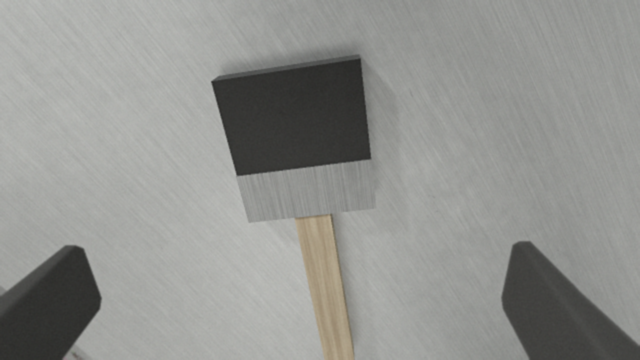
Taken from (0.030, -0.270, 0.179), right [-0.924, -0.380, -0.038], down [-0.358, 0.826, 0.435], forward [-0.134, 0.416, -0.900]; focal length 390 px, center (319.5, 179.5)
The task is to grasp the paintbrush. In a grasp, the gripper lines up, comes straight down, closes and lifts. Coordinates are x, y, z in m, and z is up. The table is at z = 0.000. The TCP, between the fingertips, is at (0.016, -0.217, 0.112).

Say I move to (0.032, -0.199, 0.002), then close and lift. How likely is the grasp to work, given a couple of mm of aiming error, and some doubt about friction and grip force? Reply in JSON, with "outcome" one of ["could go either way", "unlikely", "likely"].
{"outcome": "could go either way"}
